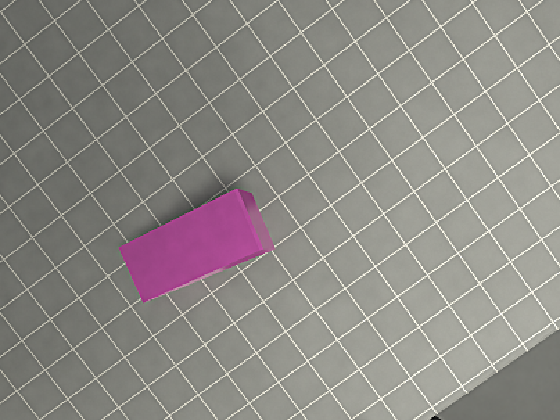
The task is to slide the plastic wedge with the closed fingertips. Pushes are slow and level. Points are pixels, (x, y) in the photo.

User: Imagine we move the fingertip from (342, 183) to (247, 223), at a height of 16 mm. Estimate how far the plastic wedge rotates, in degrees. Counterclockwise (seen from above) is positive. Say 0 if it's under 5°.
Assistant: 0
